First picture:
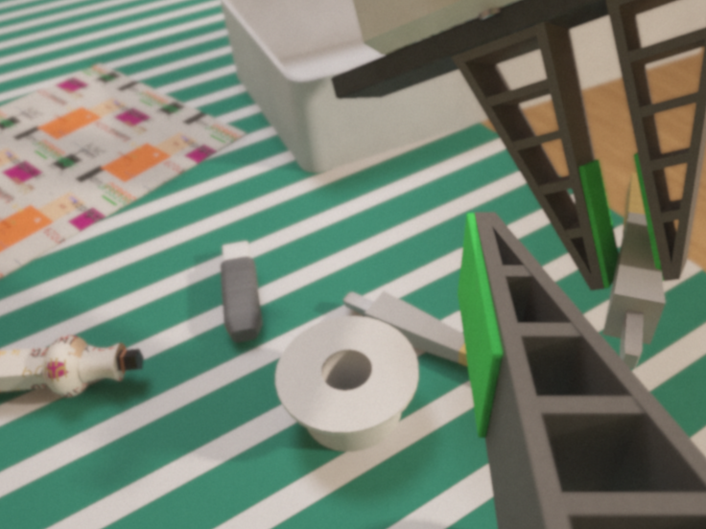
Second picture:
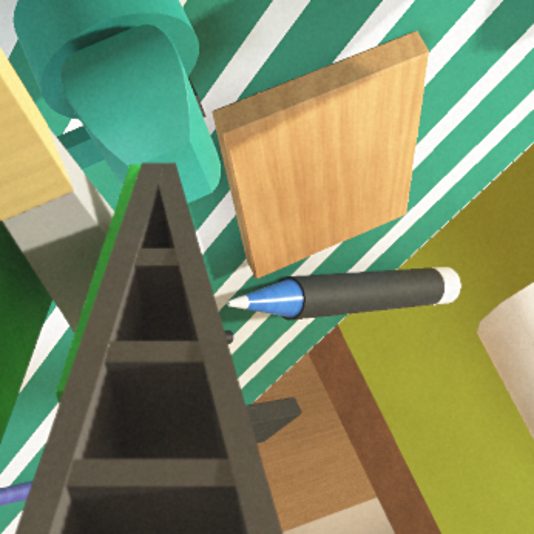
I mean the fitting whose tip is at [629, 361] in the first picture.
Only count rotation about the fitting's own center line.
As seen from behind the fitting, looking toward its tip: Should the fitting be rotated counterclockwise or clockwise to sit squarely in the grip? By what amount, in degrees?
Clockwise, 26°
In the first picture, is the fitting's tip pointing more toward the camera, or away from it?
Toward
